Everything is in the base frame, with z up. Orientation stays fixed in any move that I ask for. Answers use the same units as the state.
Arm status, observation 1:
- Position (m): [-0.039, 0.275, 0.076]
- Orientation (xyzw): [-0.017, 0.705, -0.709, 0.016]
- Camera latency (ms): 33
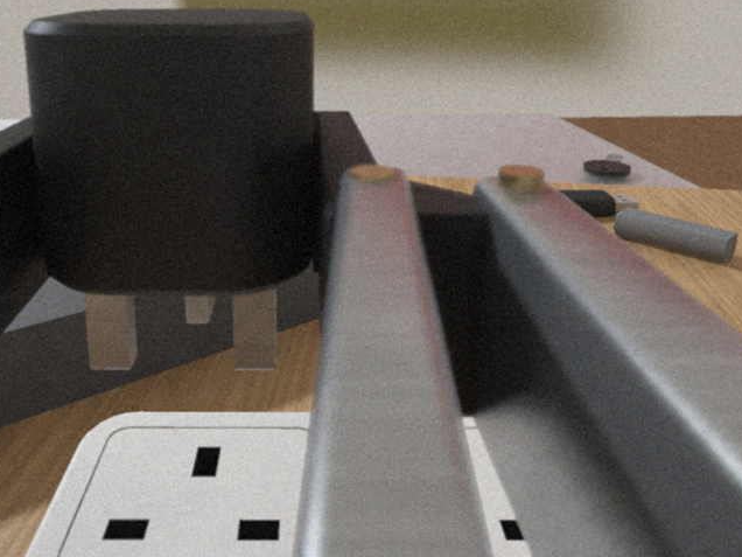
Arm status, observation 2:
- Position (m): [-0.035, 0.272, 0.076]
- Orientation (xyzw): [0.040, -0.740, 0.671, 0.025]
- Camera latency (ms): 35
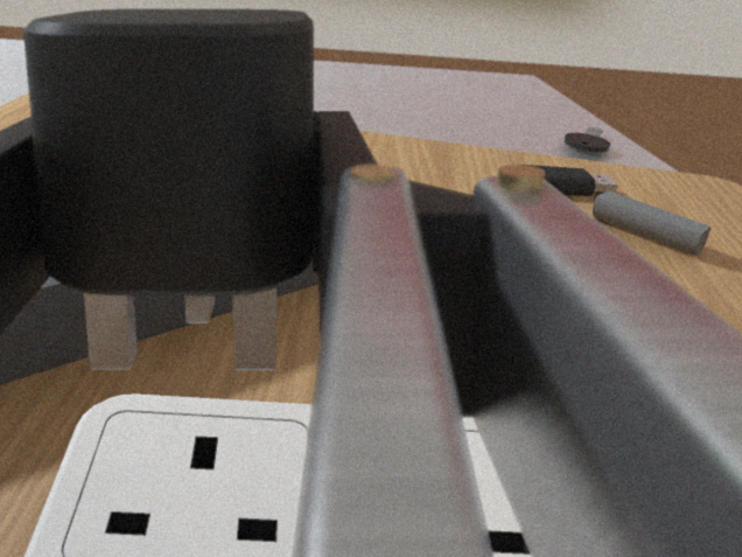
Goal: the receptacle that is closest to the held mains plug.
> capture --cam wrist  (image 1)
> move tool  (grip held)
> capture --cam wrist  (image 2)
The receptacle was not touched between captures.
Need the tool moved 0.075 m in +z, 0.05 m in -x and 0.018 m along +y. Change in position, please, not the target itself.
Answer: [-0.050, 0.018, 0.075]
